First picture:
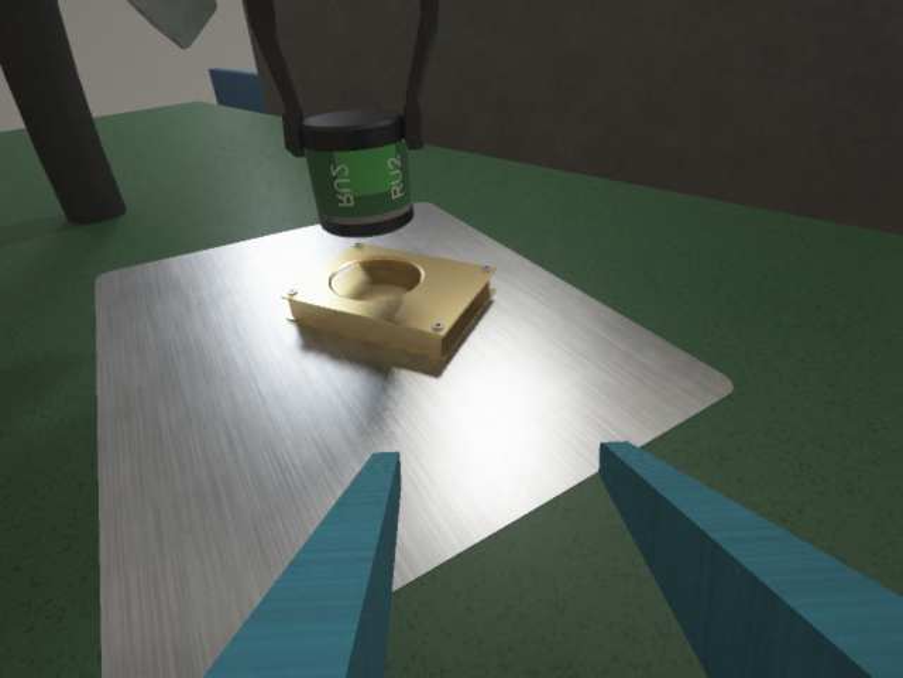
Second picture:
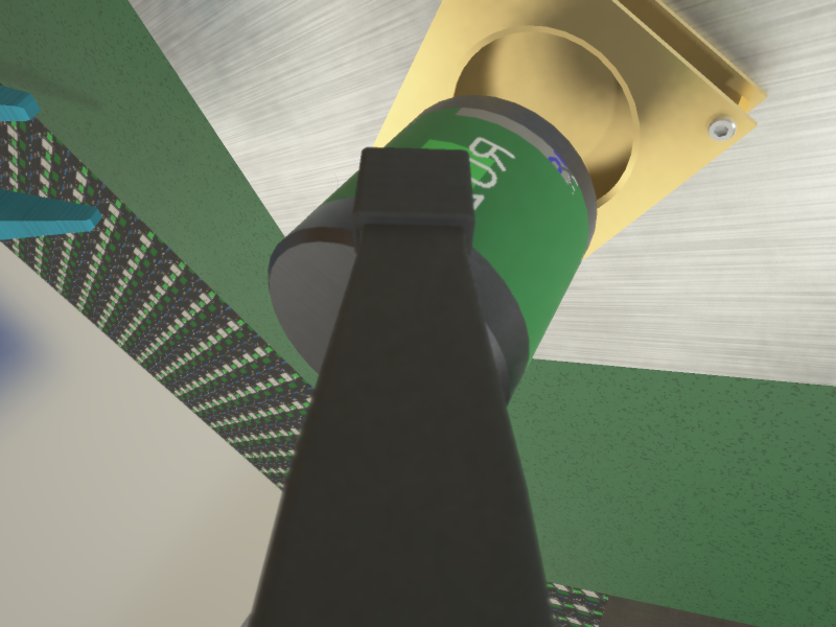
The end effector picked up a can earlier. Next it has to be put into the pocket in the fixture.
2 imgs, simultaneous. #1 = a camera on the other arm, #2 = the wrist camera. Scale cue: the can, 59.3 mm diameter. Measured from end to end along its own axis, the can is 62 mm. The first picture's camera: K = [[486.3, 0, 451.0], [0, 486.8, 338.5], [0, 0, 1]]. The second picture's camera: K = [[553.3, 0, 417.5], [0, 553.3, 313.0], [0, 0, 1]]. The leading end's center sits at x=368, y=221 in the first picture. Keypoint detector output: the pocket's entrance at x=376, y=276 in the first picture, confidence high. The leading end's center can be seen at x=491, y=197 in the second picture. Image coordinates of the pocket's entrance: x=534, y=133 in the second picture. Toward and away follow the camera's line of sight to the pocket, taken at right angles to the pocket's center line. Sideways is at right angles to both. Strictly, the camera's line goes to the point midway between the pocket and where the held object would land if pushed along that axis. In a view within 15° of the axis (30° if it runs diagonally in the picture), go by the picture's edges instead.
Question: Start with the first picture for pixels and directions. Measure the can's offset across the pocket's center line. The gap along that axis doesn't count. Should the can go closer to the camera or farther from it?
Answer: Closer
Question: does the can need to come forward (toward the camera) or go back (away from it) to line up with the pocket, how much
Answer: forward, 3.1 mm
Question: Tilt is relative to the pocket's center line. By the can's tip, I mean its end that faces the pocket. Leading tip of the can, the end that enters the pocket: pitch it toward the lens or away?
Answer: Away
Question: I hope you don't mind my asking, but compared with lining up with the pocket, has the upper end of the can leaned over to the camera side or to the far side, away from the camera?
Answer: Far side
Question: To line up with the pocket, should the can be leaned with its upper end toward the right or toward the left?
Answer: Its upper end should be leaned toward the right.
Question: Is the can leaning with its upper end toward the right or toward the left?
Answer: Its upper end is leaning toward the left.
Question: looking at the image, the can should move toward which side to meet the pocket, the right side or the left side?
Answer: the right side
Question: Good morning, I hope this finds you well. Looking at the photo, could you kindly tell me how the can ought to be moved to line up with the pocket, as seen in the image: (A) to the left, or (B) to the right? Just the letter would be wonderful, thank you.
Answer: B
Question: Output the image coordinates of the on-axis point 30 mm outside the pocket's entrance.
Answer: x=371, y=235
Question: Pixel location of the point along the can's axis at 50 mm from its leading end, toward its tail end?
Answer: x=355, y=138
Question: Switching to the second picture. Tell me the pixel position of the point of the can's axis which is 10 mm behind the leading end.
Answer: x=476, y=217
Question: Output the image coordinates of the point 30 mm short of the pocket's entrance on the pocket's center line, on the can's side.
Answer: x=493, y=183
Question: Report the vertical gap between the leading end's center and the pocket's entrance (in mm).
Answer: 37.9 mm
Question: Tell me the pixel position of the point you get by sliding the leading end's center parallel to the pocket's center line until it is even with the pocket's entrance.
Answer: x=543, y=131
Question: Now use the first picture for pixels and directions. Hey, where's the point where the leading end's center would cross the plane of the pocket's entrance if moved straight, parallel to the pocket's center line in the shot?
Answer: x=374, y=274
